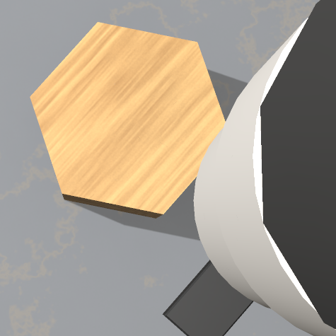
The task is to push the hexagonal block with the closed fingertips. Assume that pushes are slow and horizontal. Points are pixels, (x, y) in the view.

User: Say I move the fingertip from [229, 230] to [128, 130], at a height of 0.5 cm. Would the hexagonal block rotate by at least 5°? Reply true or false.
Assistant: false
